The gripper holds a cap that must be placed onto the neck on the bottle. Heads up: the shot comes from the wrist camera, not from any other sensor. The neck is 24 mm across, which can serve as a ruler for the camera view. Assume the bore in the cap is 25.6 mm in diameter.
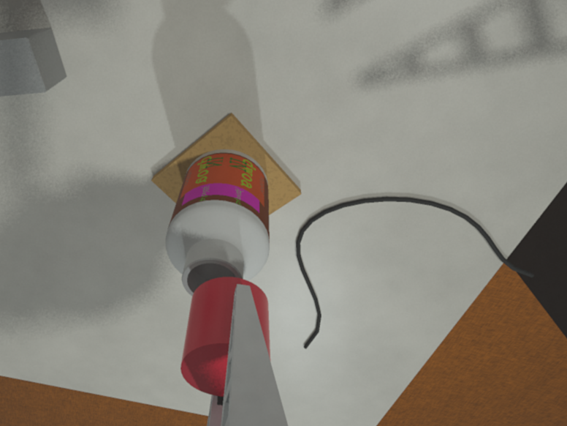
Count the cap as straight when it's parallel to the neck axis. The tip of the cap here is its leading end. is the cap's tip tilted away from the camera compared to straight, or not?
no
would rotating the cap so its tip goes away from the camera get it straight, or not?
yes
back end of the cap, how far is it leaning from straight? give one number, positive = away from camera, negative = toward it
+2°
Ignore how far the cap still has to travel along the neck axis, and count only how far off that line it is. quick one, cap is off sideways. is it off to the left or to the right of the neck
to the right
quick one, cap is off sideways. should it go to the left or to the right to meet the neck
to the left
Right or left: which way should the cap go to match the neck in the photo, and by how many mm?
Left, 8 mm
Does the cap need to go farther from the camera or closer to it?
Closer to the camera, by 1 mm.
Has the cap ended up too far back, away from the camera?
Yes
